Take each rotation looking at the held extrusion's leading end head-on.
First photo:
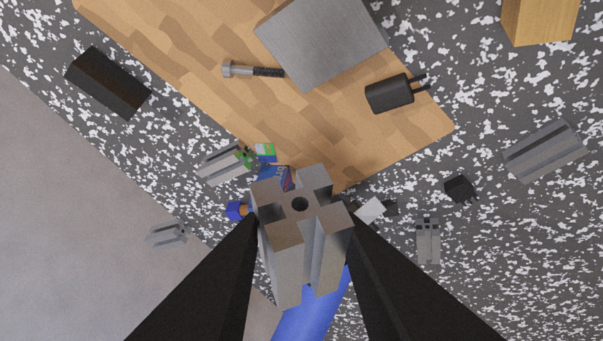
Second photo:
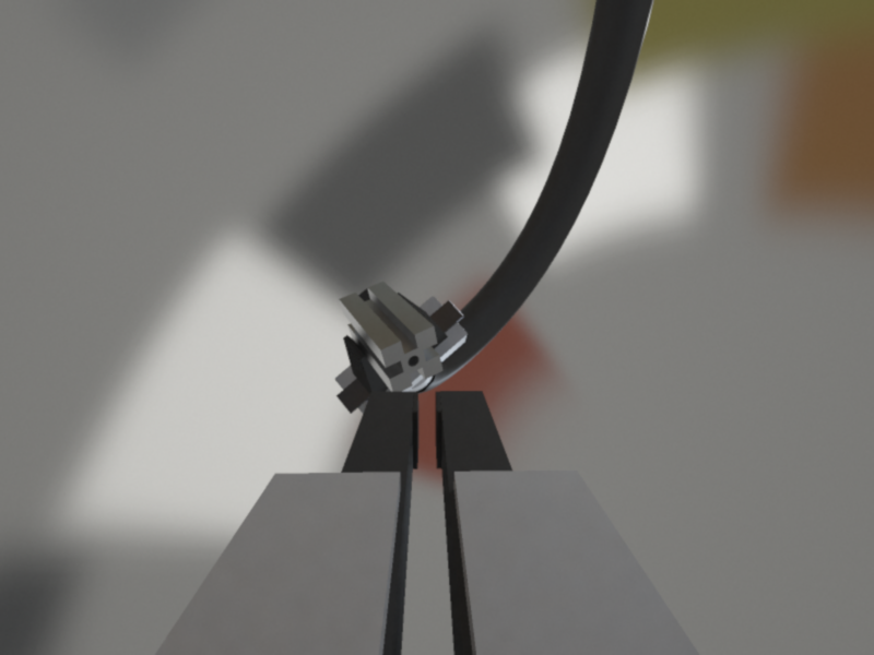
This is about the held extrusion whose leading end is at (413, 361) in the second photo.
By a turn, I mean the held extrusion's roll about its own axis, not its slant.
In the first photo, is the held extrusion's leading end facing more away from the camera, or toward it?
away

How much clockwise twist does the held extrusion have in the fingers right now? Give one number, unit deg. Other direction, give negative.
20
